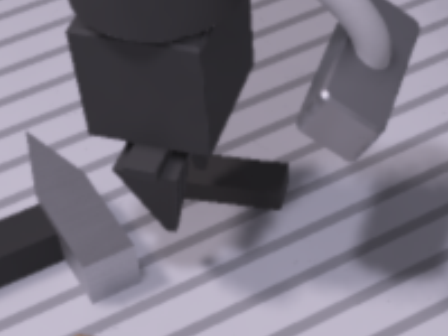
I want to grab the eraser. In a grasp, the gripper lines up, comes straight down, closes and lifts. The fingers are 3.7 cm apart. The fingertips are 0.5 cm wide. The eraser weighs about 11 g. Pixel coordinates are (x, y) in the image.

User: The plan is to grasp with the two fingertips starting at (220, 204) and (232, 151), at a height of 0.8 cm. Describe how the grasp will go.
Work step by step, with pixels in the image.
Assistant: Way in: clear.
The fingers overlap it by 0.4 cm from their tips.
Width at the pads: 2.1 cm
Once gripped, the pads press on it head-on.
Weight: about 11 g
Center of mass: (231, 180), 0.2 cm horizontally from the middle of where it's gripped
The pads can hold that.
Answer: It's held firmly, and lifts cleanly.
